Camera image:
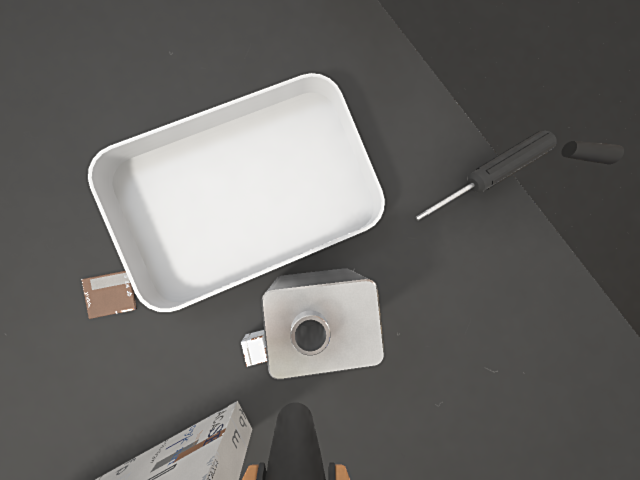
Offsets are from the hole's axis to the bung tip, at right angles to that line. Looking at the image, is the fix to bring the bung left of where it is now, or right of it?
The fix is to bring it right.
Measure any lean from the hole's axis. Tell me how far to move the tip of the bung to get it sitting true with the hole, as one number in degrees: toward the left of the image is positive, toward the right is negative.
-2.0°
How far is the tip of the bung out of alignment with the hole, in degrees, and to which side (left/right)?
2.0 degrees, left
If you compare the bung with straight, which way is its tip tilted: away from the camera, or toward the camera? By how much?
Away from the camera, 5.7 degrees
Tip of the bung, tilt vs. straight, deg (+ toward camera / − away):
-5.7°
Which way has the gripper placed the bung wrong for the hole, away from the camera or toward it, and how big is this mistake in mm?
Away from the camera, 18.0 mm.
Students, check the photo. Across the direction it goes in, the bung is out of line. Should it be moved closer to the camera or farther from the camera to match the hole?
Closer
